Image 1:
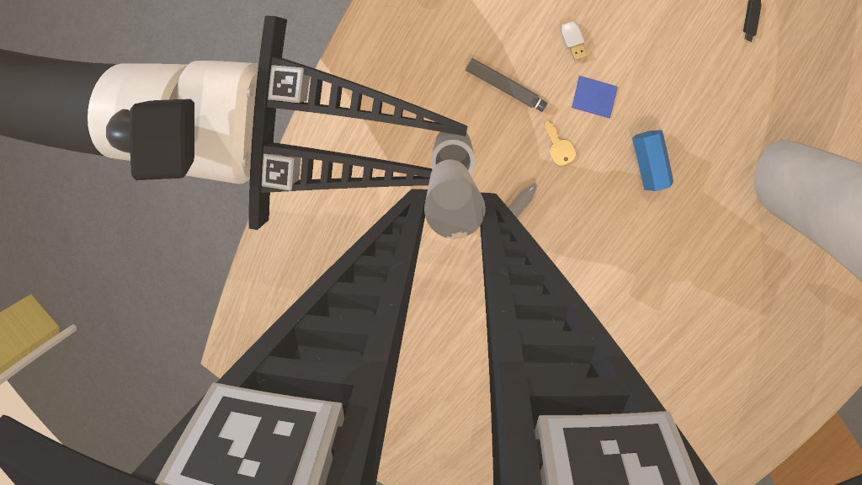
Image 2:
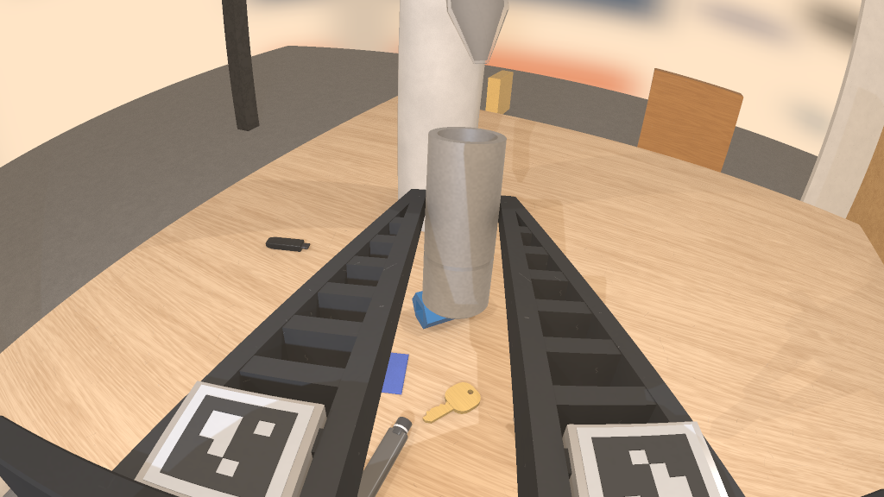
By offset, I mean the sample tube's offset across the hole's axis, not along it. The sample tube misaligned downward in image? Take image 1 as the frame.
Yes

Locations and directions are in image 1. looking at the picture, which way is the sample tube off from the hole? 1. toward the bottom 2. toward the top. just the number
1

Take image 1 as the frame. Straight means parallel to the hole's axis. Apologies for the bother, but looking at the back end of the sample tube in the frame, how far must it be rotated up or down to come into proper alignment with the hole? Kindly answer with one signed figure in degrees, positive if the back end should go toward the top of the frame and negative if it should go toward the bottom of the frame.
-6°

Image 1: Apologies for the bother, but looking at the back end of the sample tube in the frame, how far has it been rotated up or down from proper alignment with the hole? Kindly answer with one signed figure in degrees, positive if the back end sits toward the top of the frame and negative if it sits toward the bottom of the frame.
+6°

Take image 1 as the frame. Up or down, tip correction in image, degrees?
Up 6°

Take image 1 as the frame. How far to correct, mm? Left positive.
-1 mm

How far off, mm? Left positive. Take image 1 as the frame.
1 mm
